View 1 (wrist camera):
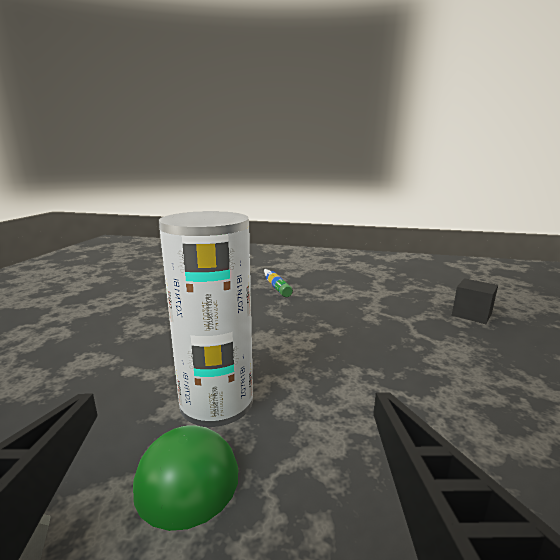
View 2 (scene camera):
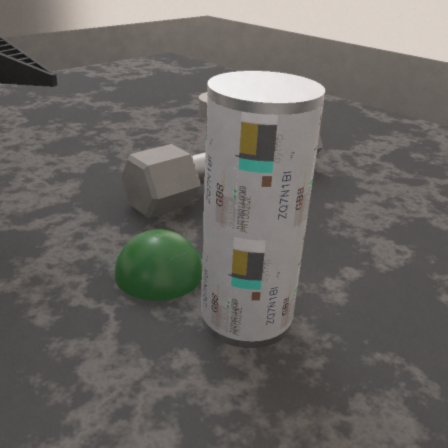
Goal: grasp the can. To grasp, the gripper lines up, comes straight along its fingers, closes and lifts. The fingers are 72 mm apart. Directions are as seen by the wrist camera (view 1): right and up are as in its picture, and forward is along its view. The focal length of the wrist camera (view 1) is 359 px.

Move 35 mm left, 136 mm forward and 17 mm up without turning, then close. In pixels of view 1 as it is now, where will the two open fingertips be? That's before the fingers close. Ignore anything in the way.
(150, 304) and (264, 304)

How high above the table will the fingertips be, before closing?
81 mm

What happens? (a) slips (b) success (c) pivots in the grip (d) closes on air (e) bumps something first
b

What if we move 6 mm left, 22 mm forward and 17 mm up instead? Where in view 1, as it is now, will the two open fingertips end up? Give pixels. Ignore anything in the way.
(113, 327) and (339, 327)

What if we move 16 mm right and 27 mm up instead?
(155, 300) and (434, 300)

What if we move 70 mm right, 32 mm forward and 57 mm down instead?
(345, 537) and (550, 535)

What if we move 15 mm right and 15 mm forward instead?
(172, 387) and (412, 386)

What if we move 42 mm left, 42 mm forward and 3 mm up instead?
(41, 358) and (234, 358)

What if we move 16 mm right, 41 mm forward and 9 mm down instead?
(195, 391) and (388, 390)
